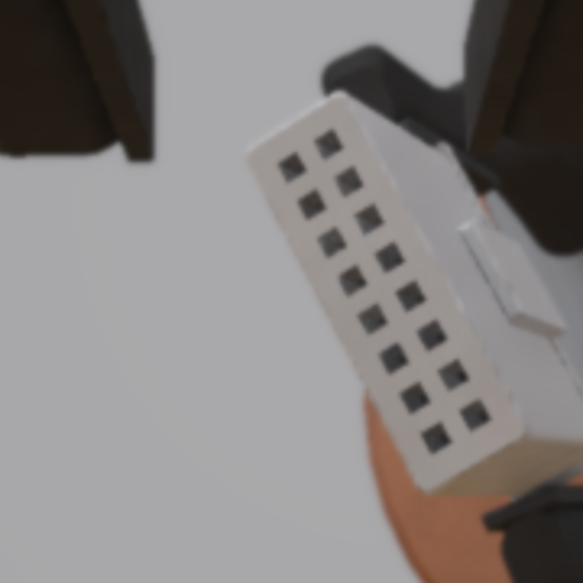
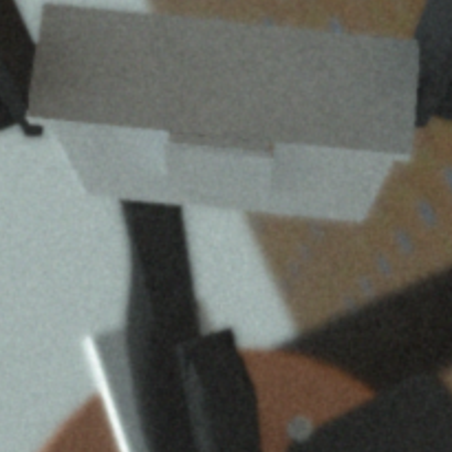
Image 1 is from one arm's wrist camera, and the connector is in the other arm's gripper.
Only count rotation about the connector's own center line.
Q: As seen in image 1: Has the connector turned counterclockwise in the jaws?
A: yes

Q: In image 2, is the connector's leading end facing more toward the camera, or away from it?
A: away
